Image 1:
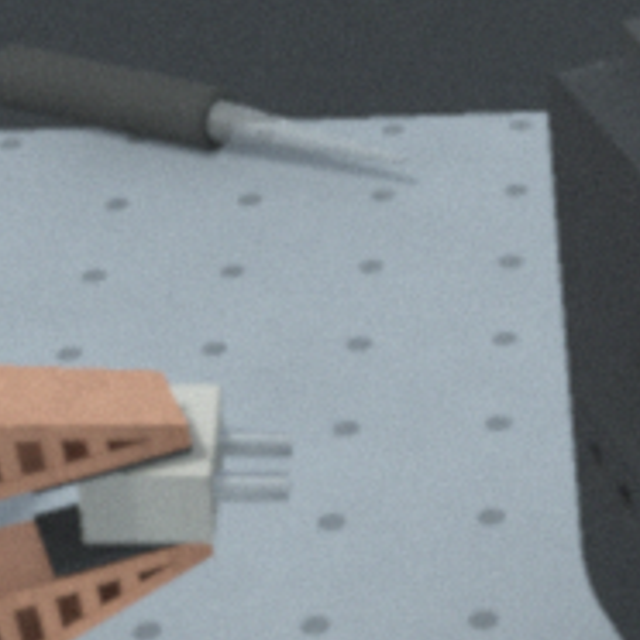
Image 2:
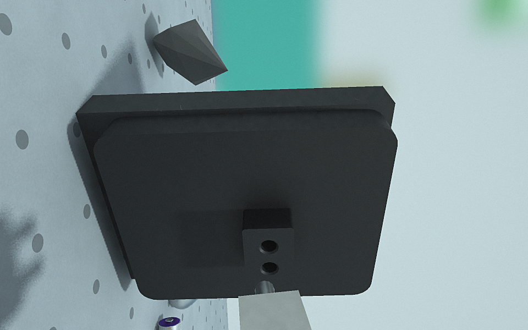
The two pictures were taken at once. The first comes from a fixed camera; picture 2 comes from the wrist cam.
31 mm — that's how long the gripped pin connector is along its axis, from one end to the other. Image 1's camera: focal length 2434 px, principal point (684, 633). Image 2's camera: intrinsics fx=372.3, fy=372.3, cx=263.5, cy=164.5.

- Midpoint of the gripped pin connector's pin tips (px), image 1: (290, 463)
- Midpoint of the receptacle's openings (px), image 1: (611, 483)
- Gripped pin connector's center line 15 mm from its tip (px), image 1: (194, 462)
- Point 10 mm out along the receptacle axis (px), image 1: (551, 500)
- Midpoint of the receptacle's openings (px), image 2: (269, 258)
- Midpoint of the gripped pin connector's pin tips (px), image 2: (265, 310)
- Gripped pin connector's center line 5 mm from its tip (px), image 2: (267, 323)
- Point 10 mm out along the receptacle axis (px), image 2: (269, 278)
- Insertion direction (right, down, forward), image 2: [-0.01, -0.55, 0.84]
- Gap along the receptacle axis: 43 mm
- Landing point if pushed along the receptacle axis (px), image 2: (264, 202)
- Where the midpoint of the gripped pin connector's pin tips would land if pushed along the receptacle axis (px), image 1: (546, 394)
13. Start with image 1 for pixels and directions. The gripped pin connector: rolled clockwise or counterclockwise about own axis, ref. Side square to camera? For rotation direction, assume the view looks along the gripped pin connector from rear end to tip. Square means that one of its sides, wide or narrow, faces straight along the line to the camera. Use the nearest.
Clockwise
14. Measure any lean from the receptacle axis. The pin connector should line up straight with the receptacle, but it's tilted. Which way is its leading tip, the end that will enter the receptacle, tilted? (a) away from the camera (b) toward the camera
b
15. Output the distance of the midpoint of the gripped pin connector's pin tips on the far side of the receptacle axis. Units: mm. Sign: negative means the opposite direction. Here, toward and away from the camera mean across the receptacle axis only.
23
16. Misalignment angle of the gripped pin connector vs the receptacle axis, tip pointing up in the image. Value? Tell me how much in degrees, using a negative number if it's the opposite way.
-16
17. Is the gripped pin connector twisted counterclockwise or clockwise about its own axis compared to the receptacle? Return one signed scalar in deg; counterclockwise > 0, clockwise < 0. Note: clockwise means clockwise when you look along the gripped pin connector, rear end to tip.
0
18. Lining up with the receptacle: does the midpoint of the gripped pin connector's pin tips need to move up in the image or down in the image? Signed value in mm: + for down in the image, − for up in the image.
16
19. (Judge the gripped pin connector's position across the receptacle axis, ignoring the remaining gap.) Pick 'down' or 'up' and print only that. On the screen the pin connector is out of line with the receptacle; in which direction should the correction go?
down
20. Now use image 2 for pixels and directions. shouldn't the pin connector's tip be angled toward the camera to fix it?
yes
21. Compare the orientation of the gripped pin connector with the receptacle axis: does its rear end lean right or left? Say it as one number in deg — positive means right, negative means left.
6
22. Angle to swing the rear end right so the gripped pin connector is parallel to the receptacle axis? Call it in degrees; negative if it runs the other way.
-6
